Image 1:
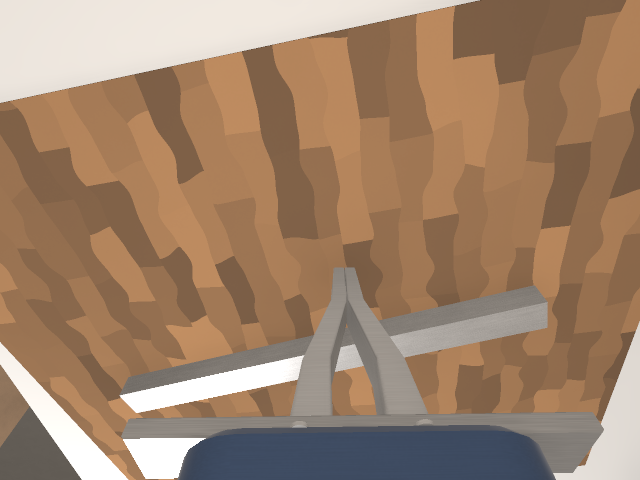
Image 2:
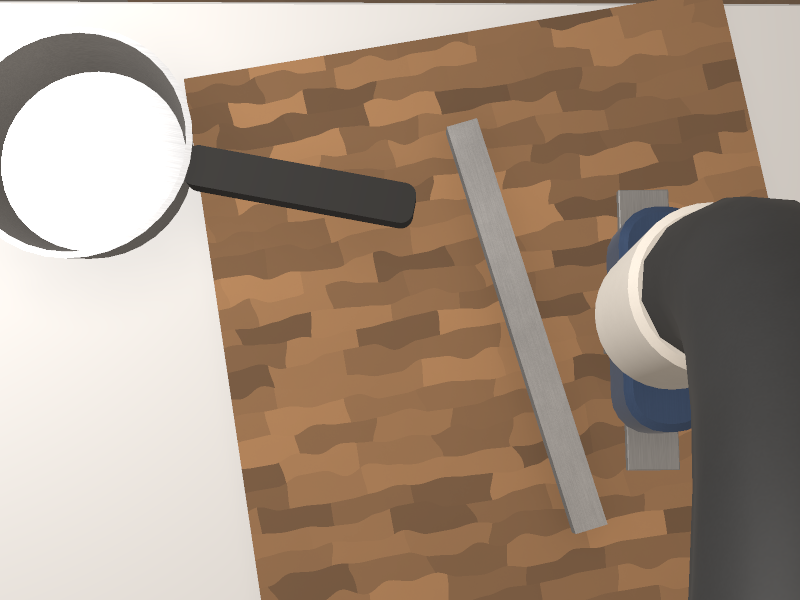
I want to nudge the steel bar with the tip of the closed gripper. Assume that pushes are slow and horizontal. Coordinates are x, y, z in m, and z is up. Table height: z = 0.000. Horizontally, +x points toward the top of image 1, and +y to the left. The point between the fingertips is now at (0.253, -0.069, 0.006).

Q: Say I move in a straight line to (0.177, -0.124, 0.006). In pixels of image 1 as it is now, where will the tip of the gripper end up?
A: (433, 383)

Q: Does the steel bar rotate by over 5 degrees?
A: Yes

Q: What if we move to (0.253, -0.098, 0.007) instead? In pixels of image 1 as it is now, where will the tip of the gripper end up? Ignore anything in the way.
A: (405, 281)
